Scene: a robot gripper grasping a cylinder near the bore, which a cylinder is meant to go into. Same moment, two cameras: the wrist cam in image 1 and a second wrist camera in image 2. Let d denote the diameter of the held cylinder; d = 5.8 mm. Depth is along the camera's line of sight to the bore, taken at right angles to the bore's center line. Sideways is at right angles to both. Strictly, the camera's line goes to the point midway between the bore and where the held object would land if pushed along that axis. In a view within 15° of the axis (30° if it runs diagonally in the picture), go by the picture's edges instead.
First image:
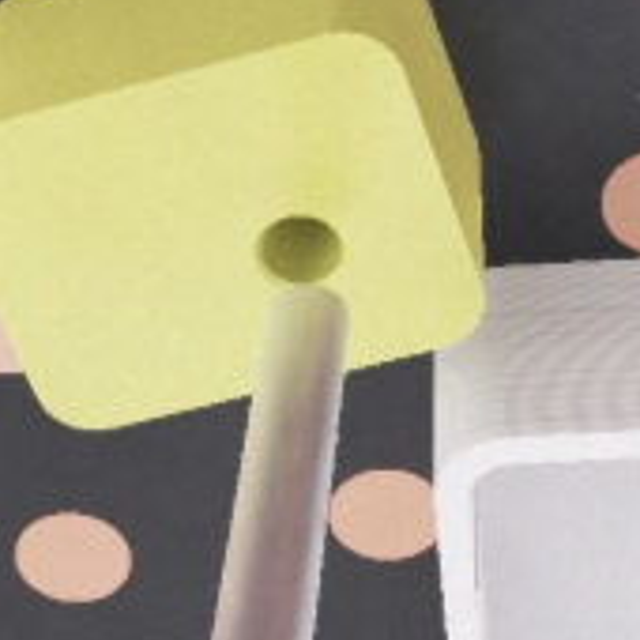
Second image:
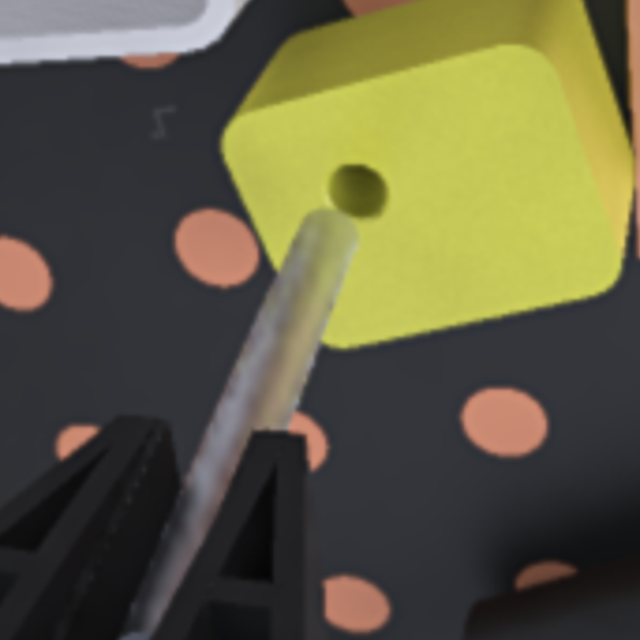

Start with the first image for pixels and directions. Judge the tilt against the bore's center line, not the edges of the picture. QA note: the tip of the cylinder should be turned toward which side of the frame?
Left
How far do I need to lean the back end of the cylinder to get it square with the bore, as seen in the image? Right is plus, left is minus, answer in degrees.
3°
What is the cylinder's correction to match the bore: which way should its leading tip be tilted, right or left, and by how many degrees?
Left, 3 degrees
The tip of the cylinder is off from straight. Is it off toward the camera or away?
toward
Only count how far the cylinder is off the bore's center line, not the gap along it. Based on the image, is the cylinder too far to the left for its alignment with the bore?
No
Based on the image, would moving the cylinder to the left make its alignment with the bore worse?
No
